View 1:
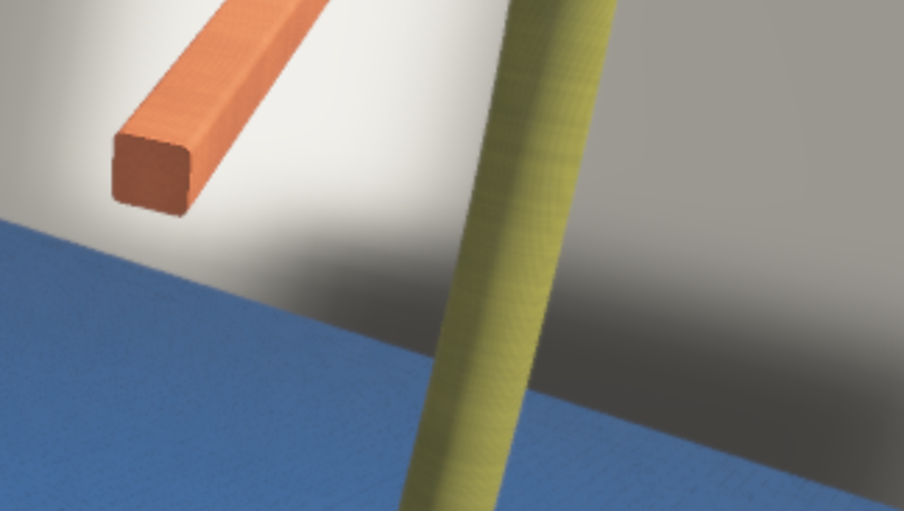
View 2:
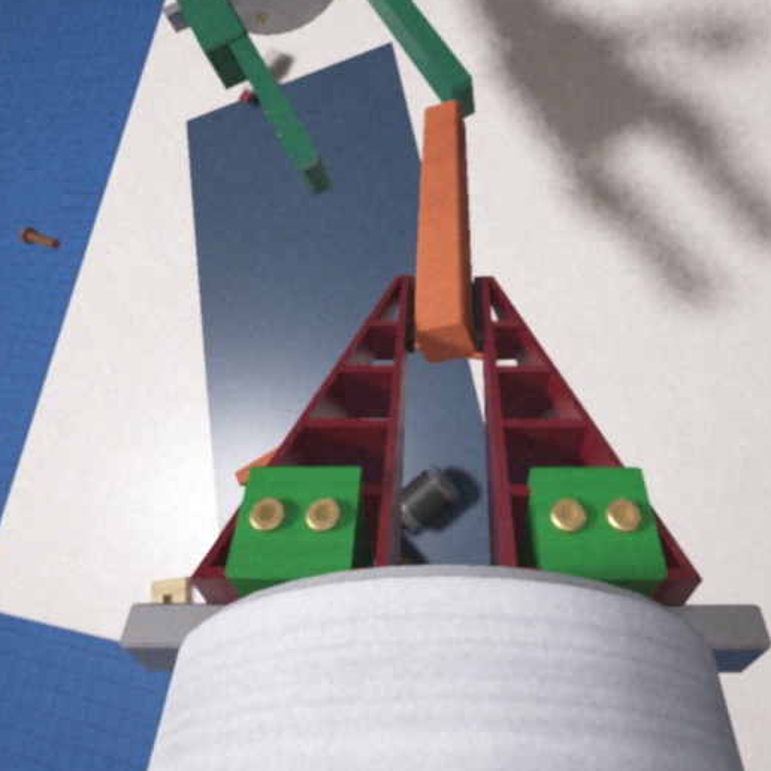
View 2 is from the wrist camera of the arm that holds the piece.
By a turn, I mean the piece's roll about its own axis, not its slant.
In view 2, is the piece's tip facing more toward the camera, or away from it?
Away
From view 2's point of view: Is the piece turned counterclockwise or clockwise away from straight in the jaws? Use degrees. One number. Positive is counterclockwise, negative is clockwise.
17
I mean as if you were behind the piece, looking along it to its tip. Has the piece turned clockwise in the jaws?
No
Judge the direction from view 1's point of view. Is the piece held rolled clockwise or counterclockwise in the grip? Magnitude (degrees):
Clockwise, 17°
